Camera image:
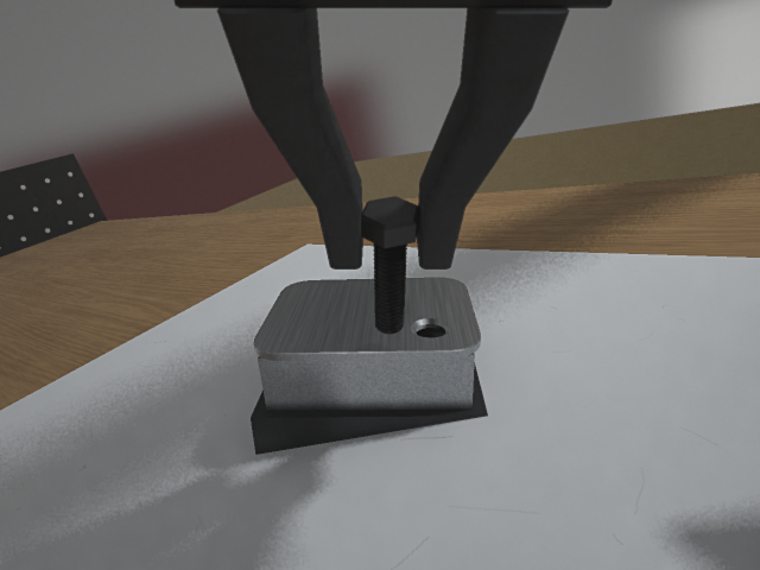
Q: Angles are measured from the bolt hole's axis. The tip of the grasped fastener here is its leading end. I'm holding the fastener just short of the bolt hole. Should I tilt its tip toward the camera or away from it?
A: Toward the camera.
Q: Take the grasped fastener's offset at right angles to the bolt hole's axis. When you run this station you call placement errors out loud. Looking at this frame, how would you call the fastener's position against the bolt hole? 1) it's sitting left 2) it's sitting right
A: 1
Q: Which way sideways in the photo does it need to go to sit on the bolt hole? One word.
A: right
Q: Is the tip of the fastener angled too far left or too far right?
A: Too far left
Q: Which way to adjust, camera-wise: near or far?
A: Far.
